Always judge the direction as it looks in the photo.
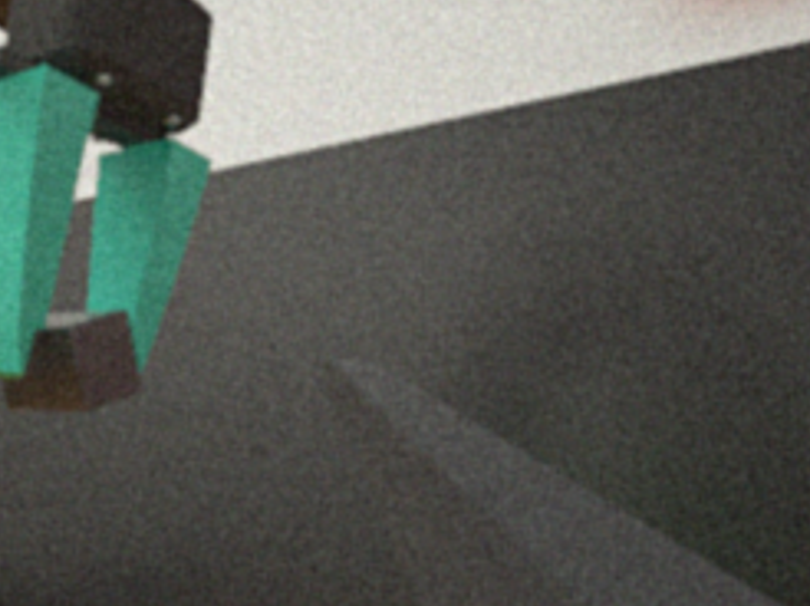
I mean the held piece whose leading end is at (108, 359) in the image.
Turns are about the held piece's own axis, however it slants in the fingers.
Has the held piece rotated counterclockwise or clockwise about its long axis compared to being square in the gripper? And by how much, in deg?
25° counterclockwise
